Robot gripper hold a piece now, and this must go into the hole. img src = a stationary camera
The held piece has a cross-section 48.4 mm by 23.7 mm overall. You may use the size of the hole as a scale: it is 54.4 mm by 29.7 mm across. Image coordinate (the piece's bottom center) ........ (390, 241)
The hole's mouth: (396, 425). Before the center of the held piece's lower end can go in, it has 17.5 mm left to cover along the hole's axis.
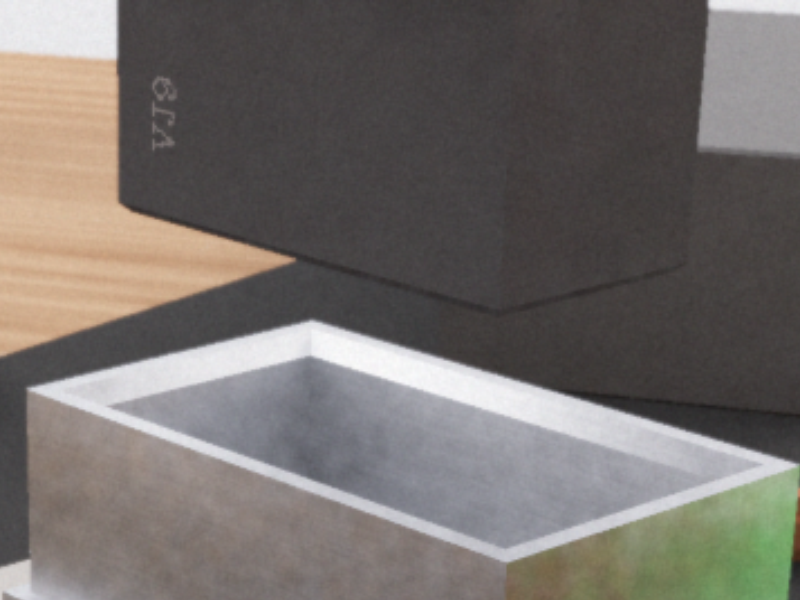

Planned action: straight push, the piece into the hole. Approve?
Yes. It's lined up and straight, so slide it straight in.
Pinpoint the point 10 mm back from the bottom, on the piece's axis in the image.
(394, 130)
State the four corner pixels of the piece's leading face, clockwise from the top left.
(131, 212), (301, 178), (670, 272), (497, 317)
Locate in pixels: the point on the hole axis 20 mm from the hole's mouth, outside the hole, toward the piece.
(404, 212)
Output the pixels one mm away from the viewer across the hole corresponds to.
3.3
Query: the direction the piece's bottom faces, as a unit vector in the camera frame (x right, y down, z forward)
[0.00, 0.92, 0.40]
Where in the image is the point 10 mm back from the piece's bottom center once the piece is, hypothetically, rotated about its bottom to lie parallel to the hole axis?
(394, 130)
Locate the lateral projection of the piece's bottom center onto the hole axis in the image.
(403, 239)
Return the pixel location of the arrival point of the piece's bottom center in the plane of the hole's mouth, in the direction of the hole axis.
(383, 427)
